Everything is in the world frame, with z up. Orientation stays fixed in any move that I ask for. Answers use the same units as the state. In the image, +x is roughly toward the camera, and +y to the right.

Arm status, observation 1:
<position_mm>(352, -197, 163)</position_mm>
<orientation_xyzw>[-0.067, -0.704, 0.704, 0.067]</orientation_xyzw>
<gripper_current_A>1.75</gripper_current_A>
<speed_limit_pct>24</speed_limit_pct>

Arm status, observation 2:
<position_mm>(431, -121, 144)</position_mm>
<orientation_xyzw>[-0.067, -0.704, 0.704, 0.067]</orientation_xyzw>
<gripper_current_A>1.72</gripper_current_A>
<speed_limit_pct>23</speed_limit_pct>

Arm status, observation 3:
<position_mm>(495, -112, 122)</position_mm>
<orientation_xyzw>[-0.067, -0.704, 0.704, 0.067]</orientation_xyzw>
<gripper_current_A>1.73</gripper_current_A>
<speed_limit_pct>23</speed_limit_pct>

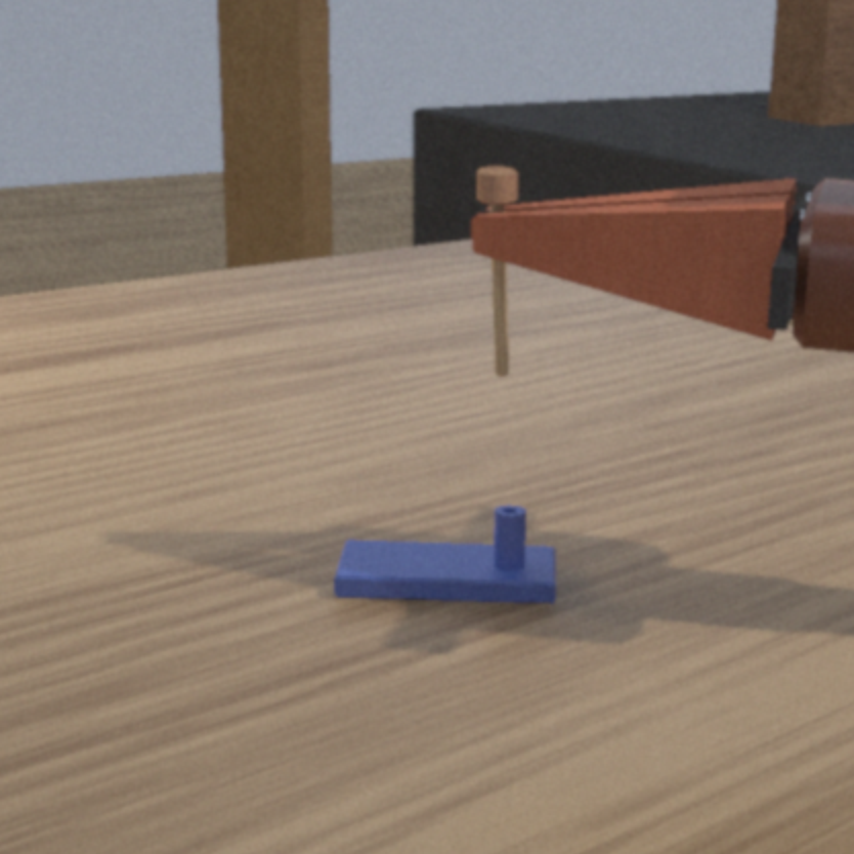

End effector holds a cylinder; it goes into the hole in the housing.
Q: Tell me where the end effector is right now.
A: (495, -112, 122)

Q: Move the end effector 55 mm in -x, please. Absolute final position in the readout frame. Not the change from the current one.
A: (440, -112, 122)

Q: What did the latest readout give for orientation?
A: [-0.067, -0.704, 0.704, 0.067]
